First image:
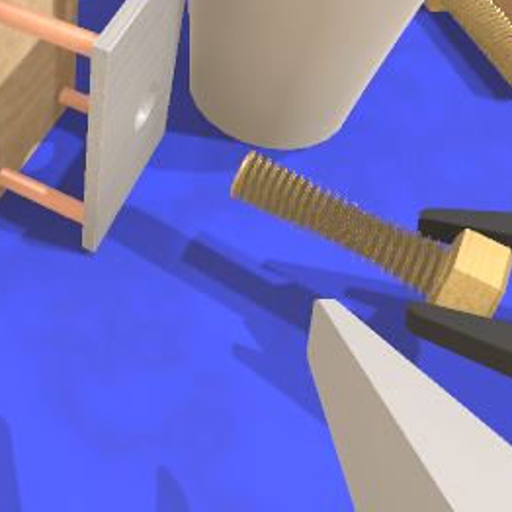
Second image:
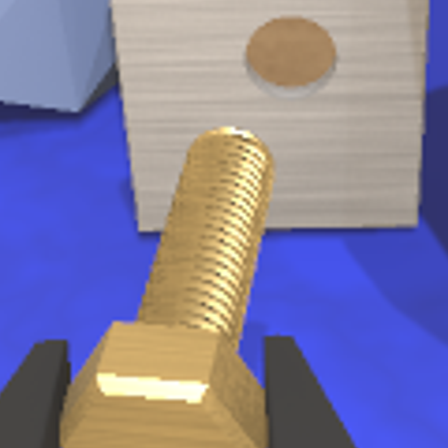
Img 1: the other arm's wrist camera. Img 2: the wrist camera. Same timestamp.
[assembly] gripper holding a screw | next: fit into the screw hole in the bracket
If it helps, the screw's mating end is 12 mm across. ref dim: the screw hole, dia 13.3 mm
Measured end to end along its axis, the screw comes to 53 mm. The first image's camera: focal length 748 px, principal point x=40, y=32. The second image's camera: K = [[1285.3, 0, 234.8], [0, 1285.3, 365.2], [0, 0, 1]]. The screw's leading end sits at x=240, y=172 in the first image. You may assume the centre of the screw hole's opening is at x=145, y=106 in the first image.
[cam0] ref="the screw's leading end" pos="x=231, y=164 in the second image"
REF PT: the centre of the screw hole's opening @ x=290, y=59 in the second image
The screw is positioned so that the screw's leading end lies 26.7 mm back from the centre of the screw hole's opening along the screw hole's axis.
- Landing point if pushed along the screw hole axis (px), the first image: x=133, y=128
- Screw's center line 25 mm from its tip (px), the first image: x=351, y=228
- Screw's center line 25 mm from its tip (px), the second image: x=199, y=284
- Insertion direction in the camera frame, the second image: [0.04, -0.67, 0.74]
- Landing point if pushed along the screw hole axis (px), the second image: x=239, y=63
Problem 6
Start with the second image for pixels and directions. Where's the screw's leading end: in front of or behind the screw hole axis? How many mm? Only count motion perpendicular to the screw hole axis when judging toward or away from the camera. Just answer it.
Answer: 1.0 mm behind
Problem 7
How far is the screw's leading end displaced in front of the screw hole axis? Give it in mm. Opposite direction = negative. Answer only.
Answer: -1.0
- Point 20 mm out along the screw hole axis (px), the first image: x=224, y=137
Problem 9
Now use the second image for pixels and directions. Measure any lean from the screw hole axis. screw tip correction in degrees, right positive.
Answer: -5.8
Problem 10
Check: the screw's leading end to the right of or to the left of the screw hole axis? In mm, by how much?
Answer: 7.4 mm left
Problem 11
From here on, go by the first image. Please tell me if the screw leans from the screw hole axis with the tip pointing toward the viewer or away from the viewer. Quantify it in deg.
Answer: 3.8° away
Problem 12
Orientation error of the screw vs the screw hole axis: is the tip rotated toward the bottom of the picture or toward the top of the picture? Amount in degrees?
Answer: 4.5° up
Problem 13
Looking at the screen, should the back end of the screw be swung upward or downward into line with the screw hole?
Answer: upward
